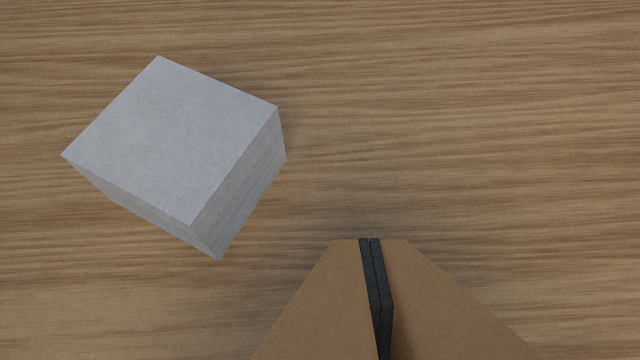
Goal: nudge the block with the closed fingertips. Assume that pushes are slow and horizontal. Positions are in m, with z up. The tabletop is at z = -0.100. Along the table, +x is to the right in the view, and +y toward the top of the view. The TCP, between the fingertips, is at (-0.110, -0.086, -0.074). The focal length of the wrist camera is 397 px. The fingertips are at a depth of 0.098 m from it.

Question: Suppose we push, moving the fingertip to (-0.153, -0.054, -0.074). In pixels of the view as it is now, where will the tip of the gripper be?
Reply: (213, 157)

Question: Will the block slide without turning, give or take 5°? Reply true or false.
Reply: true

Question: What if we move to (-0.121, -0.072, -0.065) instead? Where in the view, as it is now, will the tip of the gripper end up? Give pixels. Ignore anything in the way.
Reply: (322, 200)
